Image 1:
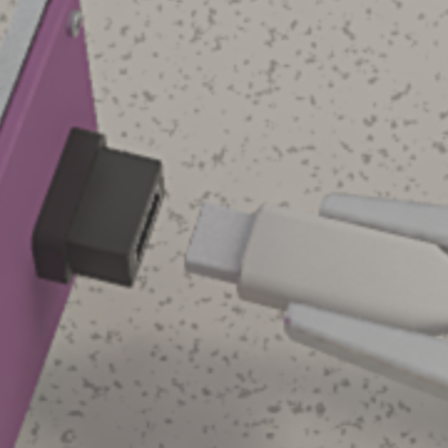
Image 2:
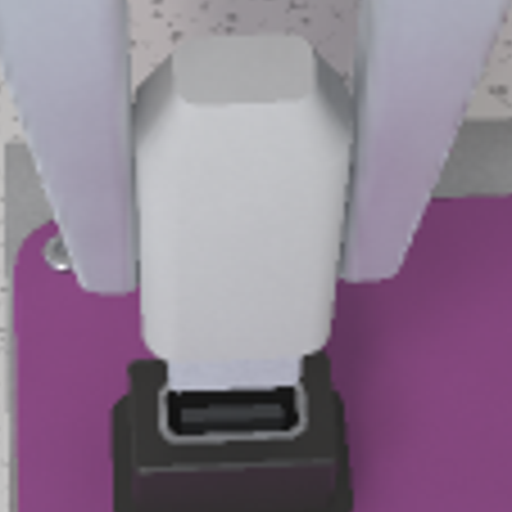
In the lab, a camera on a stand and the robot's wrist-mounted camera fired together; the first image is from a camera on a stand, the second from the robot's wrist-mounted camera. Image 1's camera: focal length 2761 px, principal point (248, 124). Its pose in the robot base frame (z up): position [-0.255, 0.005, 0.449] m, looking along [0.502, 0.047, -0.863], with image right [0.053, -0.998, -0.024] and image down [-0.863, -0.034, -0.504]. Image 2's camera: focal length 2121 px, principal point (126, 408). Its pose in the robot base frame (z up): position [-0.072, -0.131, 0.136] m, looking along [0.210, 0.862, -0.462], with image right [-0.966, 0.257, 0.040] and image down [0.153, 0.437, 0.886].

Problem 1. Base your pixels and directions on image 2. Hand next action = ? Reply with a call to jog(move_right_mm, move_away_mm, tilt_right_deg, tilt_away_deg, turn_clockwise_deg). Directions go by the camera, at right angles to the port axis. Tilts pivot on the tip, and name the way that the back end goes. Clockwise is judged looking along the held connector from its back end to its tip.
jog(0.0, 0.0, 0, 0, 0)
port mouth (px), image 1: (147, 224)
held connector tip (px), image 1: (194, 236)
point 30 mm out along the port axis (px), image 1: (321, 268)
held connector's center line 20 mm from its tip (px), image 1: (310, 265)
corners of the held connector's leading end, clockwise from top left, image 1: (203, 199), (204, 213), (184, 273), (183, 260)
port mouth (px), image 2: (232, 409)
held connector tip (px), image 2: (233, 367)
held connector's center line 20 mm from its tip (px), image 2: (237, 251)
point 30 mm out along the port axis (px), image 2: (238, 240)
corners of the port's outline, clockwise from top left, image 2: (165, 388), (295, 382), (299, 430), (168, 436)
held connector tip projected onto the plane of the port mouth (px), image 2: (232, 408)
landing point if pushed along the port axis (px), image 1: (147, 224)
